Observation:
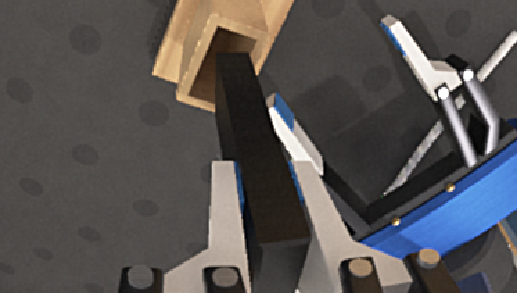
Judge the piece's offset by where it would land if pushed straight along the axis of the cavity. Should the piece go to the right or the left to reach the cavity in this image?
The left
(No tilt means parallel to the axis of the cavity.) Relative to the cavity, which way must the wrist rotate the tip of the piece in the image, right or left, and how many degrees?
Right, 6 degrees
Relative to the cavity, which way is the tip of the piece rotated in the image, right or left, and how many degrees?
Left, 6 degrees
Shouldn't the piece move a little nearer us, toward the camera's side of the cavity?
Yes
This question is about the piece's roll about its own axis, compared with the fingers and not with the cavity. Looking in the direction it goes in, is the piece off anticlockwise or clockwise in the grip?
anticlockwise
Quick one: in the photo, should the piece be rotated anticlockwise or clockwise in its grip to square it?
It should be rotated clockwise in its grip.
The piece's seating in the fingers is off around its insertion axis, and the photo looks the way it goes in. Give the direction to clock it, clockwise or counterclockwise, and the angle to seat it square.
clockwise, 2°
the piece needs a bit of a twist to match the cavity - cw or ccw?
cw
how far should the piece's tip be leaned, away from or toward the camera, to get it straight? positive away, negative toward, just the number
+3°
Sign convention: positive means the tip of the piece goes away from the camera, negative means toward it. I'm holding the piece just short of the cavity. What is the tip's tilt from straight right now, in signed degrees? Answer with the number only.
-3
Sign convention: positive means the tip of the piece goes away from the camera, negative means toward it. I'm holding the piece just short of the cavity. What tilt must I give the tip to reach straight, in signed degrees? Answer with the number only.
3
